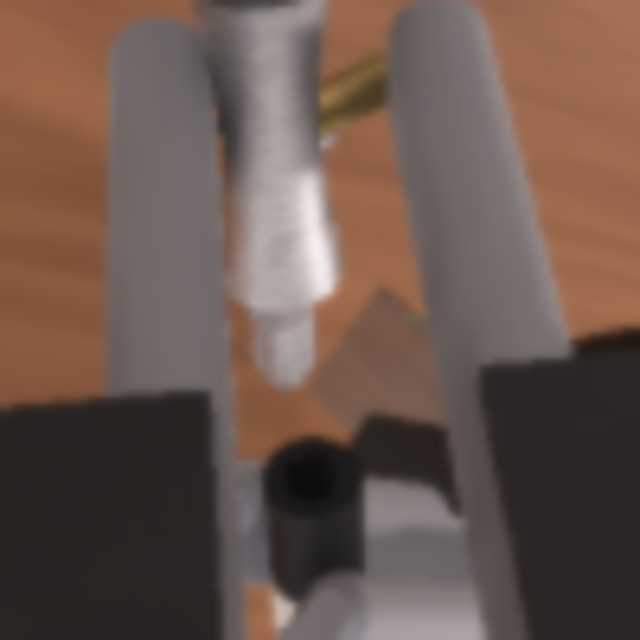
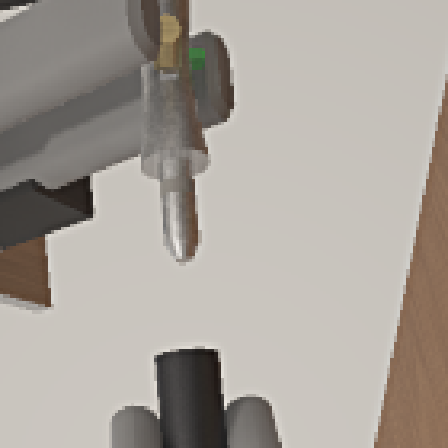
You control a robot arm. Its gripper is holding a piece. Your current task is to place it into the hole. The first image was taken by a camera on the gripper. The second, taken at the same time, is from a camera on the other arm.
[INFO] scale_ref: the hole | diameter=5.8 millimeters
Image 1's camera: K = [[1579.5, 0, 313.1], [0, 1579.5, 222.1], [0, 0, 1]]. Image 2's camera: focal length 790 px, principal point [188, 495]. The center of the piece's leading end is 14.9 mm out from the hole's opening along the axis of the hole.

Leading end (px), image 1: [286, 377]
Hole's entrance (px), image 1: [312, 476]
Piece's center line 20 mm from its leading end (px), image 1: [275, 218]
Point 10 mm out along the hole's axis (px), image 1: [309, 411]
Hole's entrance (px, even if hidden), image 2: [186, 355]
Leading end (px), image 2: [184, 260]
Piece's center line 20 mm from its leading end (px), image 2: [172, 131]
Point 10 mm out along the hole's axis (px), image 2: [180, 289]
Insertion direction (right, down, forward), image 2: [0.09, 1.00, -0.03]
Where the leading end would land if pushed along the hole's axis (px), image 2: [193, 356]
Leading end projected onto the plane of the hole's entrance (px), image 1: [293, 477]

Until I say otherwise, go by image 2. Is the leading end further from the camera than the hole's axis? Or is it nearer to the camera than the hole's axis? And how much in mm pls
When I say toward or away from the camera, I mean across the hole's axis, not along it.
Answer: Further, 1.6 mm

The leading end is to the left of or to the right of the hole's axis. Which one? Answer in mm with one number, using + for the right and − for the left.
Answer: 1.0

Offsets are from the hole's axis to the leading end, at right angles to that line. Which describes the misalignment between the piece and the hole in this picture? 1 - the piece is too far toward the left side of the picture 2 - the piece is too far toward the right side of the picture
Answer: 2
